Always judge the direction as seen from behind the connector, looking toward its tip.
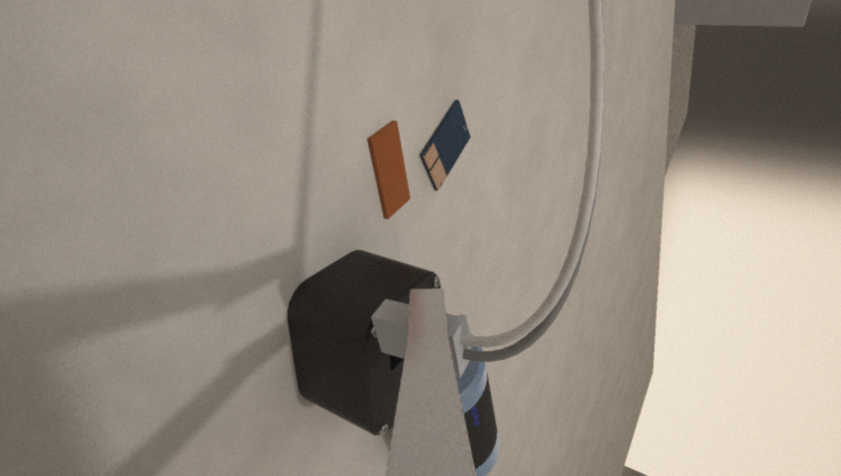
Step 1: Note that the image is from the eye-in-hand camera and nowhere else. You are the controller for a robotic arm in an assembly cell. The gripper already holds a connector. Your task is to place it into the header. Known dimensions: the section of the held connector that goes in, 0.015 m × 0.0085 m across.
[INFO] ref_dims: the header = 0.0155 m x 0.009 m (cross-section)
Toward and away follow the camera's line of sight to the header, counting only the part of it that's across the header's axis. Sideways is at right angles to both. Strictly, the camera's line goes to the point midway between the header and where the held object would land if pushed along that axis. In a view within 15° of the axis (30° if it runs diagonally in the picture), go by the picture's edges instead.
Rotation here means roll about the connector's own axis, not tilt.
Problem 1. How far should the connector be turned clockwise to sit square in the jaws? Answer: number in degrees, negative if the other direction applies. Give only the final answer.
13
